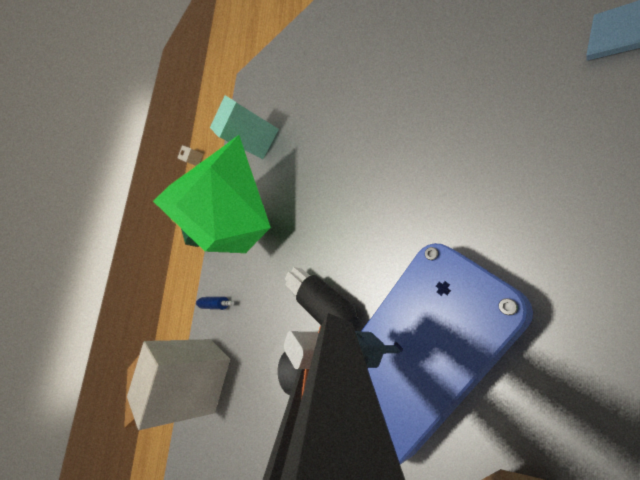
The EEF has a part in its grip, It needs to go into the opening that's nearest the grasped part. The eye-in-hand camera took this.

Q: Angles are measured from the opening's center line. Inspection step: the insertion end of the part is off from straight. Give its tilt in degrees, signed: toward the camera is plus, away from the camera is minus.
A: 13°

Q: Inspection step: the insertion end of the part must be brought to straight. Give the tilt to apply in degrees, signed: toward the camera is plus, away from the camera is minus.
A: -13°

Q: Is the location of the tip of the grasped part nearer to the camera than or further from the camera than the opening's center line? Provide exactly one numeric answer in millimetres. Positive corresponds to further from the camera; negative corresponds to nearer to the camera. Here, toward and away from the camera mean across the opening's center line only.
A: -0.6

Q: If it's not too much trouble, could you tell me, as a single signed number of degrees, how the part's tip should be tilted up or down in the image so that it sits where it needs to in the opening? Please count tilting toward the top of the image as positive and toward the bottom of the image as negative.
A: +4°

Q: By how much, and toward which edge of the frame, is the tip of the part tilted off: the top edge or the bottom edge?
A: 4° toward the bottom edge

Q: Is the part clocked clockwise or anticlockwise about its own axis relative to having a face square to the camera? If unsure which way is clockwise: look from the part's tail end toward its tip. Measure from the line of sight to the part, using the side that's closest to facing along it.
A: Clockwise

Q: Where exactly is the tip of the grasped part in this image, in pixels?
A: (396, 349)

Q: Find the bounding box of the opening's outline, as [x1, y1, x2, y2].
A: [393, 340, 403, 352]

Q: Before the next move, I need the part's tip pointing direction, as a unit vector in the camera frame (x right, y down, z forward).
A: [0.83, 0.21, 0.52]

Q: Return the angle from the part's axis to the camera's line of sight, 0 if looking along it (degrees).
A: 42°

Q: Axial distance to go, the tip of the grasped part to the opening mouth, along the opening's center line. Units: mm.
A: 2.6 mm

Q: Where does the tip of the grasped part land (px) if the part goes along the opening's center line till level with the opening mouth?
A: (400, 348)

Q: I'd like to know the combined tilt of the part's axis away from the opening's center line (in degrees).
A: 14°
